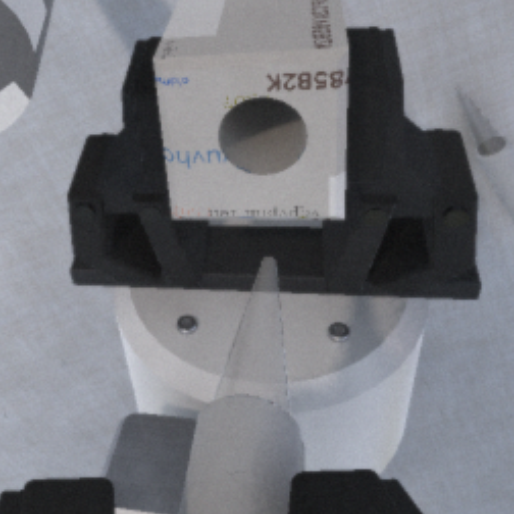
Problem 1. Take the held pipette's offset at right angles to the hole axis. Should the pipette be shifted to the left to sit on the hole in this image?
Yes
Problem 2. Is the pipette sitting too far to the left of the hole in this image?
No
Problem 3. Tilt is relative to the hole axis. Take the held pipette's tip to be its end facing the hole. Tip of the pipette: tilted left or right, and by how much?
Right by 3°
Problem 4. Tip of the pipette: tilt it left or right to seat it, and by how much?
Left by 3°
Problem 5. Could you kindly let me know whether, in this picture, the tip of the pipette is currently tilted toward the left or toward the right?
The tip is tilted toward the right.
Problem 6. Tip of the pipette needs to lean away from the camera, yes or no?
Yes
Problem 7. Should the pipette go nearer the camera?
Yes
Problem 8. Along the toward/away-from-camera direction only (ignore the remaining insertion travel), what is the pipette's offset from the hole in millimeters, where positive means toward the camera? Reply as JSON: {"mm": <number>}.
{"mm": -4.5}
